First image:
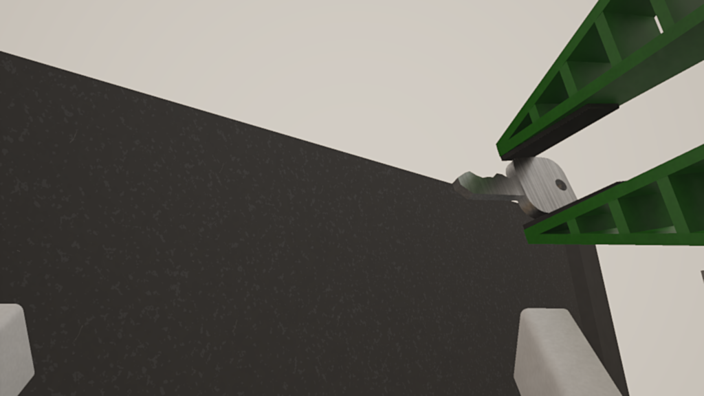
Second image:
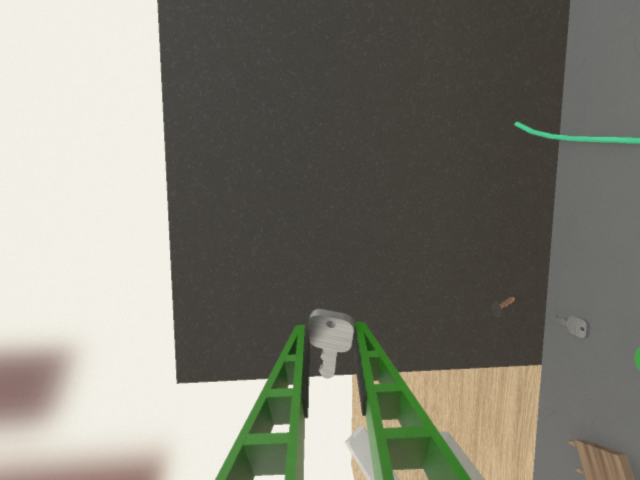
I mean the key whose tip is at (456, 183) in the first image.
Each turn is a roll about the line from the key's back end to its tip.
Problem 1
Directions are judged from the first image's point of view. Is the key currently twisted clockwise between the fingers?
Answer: No

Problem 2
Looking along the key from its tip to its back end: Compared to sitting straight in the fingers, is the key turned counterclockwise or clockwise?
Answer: Counterclockwise
